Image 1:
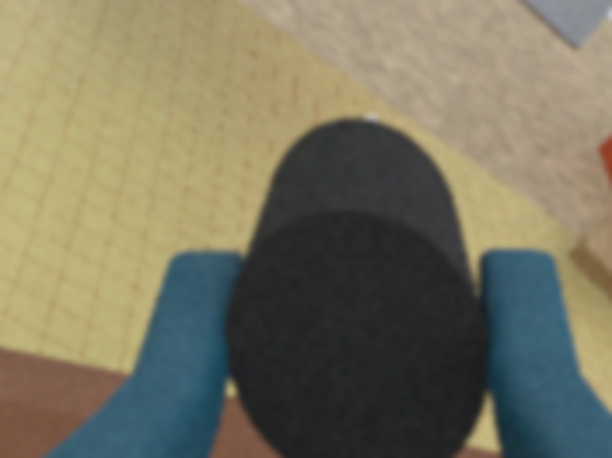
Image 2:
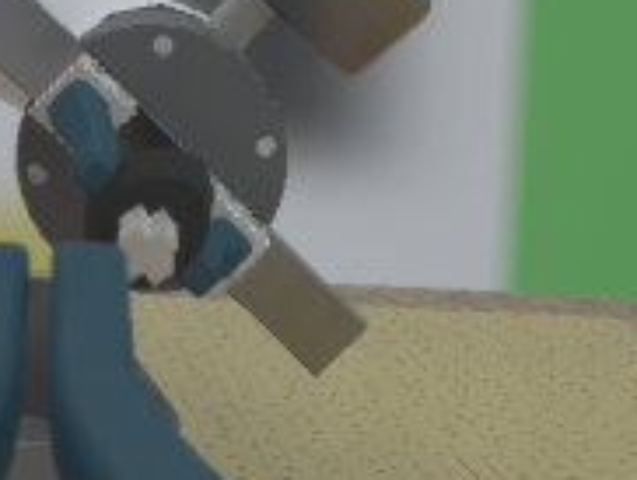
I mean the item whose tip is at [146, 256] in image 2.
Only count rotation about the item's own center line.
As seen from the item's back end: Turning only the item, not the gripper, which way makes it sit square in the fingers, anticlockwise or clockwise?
clockwise
